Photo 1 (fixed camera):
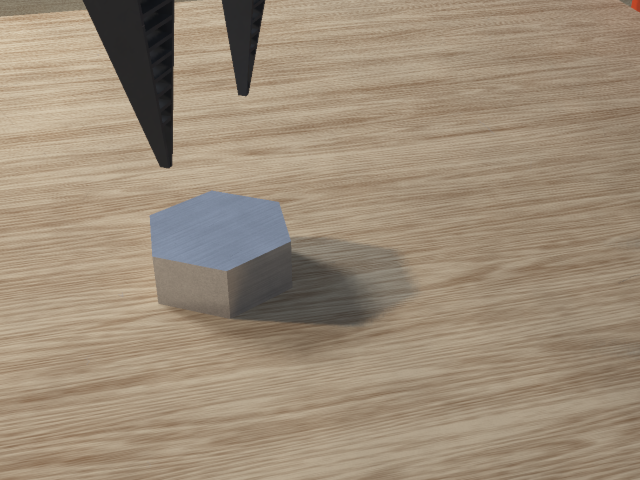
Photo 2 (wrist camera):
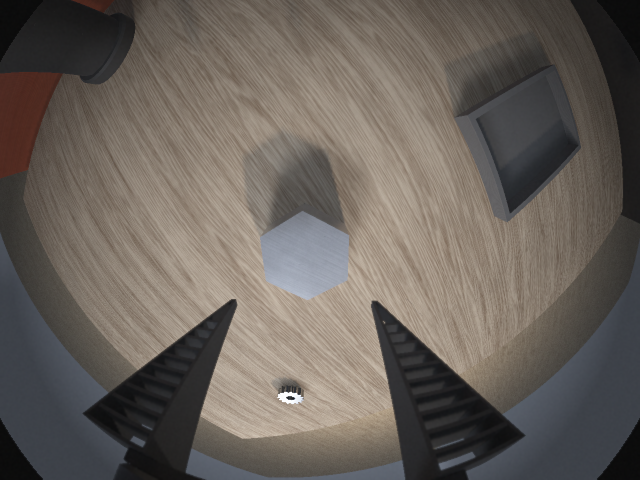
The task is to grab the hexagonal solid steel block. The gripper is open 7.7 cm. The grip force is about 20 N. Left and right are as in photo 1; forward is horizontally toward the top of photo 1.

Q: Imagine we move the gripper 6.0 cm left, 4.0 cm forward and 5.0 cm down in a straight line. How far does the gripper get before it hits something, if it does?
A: All the way
